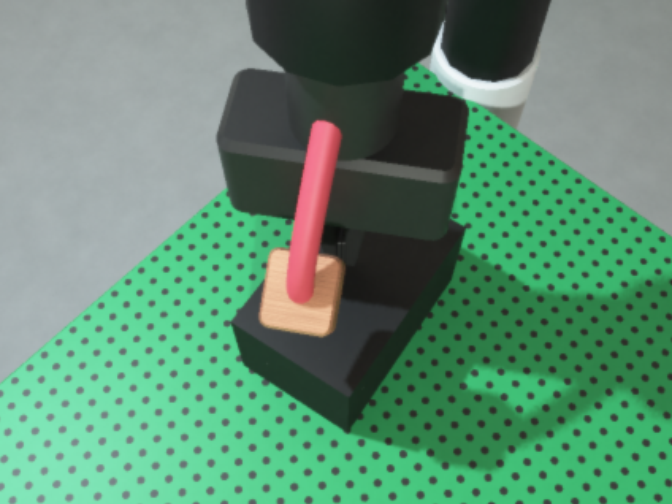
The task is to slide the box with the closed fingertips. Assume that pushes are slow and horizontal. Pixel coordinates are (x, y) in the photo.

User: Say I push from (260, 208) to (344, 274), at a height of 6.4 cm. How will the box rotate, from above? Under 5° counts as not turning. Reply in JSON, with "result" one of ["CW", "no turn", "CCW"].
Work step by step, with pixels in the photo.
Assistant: In the photo, it goes mostly right.
The center of mass is at (351, 298). Projected to the push's height, it's at (351, 282).
The push's line passes through the center of mass.
Pushing right, through the center of mass, slides it with almost no turn.
Answer: {"result": "no turn"}
